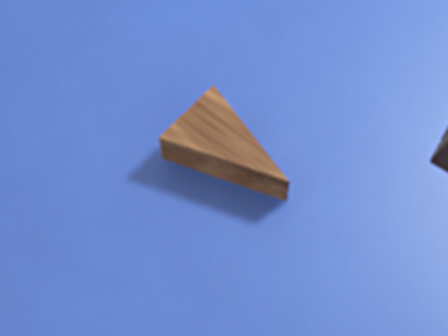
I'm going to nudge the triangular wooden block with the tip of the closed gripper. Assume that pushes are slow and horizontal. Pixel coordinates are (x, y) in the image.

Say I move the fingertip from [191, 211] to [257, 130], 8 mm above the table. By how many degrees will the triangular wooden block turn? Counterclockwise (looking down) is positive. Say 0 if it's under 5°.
49
